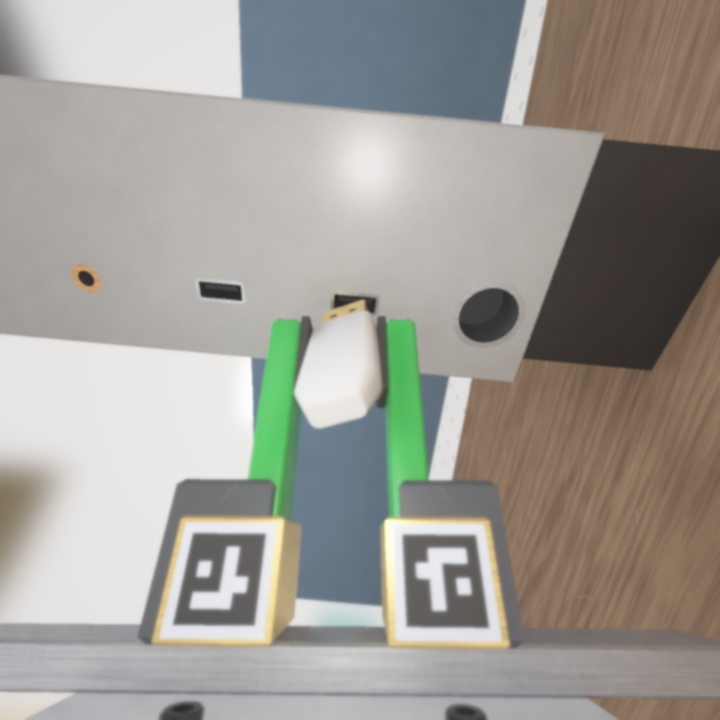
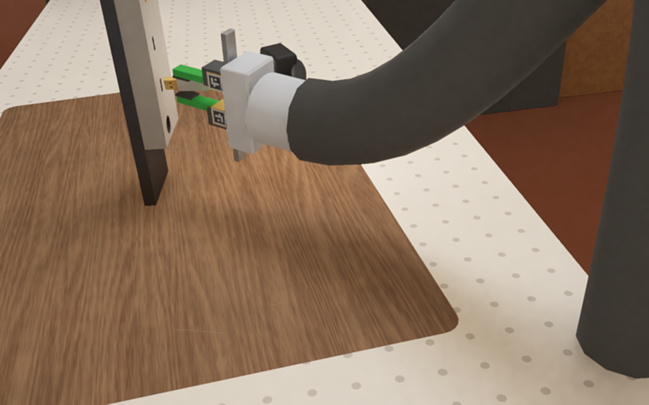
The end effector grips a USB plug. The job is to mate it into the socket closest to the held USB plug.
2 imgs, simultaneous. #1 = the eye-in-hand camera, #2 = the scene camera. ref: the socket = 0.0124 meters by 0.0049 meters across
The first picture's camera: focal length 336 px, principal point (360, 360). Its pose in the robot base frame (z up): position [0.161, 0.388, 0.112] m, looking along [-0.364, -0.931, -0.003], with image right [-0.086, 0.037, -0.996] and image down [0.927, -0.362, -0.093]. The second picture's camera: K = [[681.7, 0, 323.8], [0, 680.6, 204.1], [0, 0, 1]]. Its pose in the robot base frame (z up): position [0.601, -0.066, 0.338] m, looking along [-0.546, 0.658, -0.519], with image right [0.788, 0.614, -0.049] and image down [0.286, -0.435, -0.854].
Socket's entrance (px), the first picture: (354, 303)
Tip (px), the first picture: (346, 312)
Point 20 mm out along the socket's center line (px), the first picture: (350, 332)
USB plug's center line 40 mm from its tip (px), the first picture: (337, 393)
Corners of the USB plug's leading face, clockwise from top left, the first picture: (324, 312), (364, 299), (369, 313), (329, 325)
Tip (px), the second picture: (164, 83)
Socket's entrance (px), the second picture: (161, 85)
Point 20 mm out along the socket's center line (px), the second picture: (182, 83)
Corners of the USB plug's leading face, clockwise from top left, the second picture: (163, 76), (166, 86), (165, 89), (163, 80)
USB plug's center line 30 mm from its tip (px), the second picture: (197, 82)
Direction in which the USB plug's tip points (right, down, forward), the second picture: [-1.00, 0.02, -0.02]
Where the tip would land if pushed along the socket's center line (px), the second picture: (160, 83)
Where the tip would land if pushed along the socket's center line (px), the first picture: (347, 308)

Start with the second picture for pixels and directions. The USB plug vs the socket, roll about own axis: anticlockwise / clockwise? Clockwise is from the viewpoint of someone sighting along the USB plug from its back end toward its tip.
Anticlockwise

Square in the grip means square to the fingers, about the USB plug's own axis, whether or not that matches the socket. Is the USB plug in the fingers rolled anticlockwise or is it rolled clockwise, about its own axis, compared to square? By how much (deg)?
Anticlockwise, 19°

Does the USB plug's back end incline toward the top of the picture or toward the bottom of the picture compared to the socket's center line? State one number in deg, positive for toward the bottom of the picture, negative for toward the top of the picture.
+2

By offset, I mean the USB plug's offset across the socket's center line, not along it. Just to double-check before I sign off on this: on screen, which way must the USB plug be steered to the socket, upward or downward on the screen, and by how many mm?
Downward, 1.4 mm

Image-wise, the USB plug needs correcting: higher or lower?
Lower

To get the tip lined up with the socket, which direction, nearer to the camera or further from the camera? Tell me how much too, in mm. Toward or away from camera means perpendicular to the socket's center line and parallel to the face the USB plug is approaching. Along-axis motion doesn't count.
Further, 2.1 mm

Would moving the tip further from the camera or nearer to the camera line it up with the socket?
Further

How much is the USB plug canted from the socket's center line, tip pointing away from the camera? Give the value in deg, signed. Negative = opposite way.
-1

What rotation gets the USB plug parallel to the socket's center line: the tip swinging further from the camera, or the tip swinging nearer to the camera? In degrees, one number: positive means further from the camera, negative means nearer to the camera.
+1

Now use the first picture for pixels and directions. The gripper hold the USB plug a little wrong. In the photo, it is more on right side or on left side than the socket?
Left side

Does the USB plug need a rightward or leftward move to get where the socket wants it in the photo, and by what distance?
Rightward, 1.8 mm
